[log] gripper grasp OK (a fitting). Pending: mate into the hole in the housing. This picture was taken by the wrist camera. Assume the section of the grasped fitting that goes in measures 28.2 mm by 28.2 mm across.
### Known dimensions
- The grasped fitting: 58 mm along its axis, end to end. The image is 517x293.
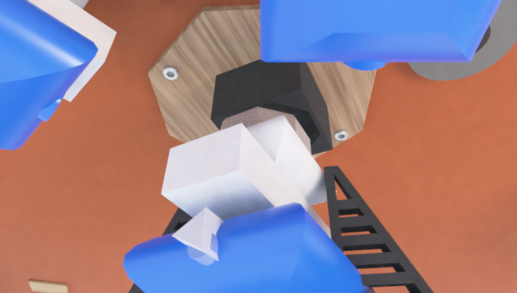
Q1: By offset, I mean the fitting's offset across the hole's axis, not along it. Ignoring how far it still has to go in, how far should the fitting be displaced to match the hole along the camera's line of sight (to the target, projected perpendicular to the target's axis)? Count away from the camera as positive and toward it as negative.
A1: +7 mm

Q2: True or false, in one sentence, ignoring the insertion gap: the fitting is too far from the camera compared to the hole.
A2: False, it is not too far from the camera.

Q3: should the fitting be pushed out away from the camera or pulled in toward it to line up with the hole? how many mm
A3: pushed out away from the camera, 7 mm

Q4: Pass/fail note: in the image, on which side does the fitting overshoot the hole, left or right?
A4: Left

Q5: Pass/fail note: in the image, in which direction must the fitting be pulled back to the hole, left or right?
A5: Right

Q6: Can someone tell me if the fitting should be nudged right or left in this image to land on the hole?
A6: It should be nudged right.
